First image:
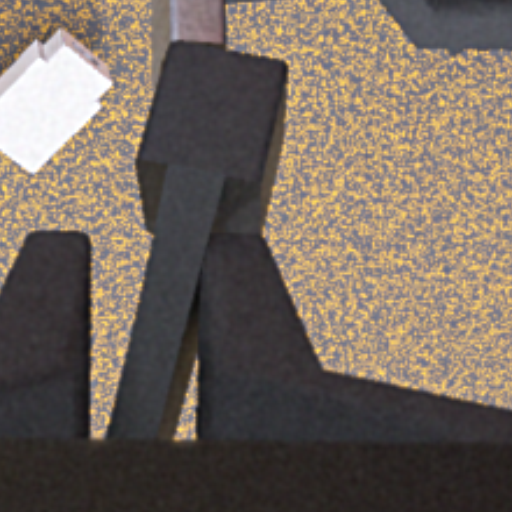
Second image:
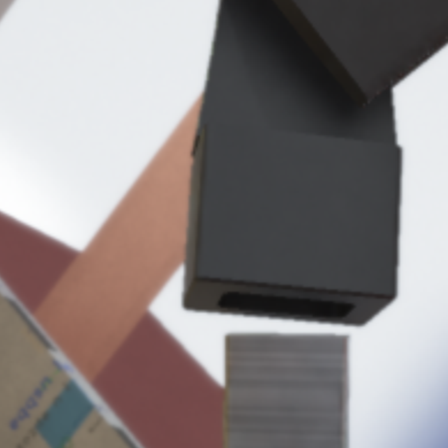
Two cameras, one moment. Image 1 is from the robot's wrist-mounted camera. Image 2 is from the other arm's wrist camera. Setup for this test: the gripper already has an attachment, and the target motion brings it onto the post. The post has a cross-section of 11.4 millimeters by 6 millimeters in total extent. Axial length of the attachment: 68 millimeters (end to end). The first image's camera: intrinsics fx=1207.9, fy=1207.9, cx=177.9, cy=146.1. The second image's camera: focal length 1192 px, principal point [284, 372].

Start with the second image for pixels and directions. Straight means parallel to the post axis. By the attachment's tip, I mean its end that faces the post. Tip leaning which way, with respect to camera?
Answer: Toward the camera.
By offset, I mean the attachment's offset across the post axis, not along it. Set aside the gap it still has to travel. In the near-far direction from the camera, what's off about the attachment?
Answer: It's too near the camera.
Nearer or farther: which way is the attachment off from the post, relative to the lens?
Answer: Nearer
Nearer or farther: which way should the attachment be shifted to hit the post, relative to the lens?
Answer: Farther
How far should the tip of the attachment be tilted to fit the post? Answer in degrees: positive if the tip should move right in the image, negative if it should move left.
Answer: +2°
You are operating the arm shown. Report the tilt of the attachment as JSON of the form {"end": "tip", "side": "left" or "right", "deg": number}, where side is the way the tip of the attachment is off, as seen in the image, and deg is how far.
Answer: {"end": "tip", "side": "left", "deg": 2}
